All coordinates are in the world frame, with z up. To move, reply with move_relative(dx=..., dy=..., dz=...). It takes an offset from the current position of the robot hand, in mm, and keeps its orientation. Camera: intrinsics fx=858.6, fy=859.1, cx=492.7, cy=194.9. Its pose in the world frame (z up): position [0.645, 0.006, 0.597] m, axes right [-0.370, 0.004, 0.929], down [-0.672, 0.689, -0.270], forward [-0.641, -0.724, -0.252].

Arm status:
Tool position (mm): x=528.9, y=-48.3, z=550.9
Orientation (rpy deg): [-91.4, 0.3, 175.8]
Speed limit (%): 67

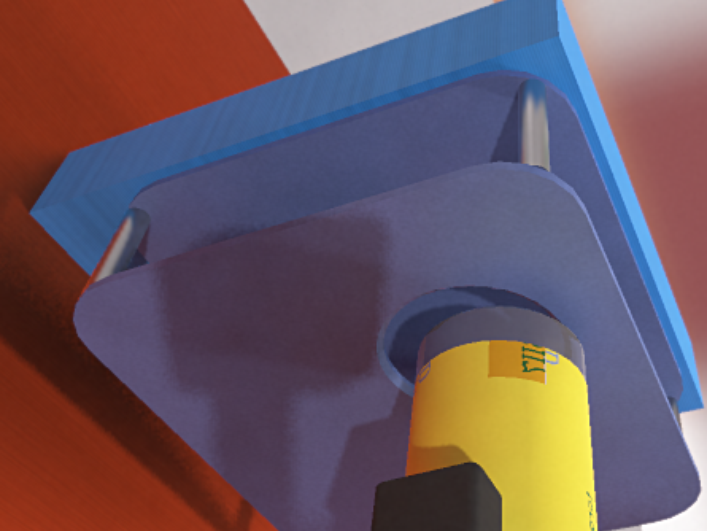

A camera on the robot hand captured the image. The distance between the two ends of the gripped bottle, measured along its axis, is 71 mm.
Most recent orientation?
[-91.4, 0.3, 175.8]
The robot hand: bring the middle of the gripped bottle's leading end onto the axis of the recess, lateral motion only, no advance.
move_relative(dx=0.1, dy=0.0, dz=-5.2)
